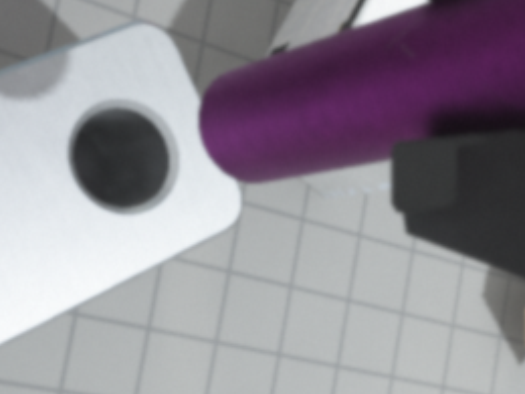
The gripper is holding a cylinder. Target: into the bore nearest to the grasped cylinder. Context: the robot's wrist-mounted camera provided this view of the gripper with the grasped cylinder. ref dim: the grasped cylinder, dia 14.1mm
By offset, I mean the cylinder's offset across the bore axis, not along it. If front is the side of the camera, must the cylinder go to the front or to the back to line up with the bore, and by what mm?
To the front, 1.9 mm.
